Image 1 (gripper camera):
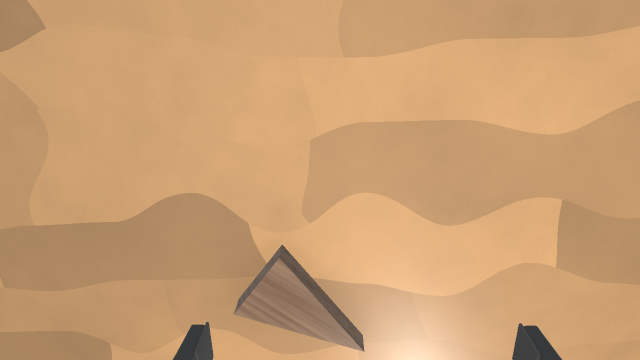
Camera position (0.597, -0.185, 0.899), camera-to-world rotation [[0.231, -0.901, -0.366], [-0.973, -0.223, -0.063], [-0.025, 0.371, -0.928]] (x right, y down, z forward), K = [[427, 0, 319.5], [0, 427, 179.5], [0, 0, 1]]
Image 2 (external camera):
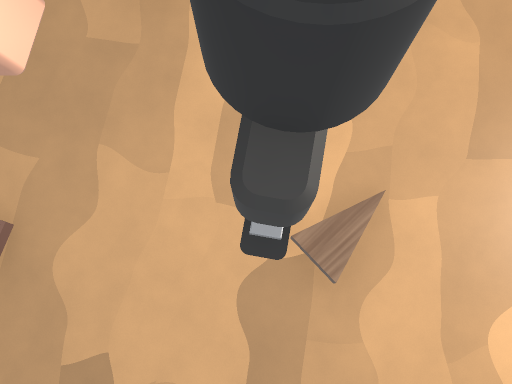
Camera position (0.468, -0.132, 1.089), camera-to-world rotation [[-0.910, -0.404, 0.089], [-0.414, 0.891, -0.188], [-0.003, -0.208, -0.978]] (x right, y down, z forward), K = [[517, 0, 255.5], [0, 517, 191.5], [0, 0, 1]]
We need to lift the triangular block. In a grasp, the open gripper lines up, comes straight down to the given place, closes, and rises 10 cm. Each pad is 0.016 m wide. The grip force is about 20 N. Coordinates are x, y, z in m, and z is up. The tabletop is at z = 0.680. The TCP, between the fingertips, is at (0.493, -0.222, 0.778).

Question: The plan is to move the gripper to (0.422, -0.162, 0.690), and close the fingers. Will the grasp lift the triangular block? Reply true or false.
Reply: false

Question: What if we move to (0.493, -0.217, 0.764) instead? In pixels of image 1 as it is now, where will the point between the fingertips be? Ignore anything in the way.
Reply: (348, 311)

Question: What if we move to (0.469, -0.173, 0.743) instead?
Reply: (238, 302)

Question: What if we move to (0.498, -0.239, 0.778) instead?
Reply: (412, 338)
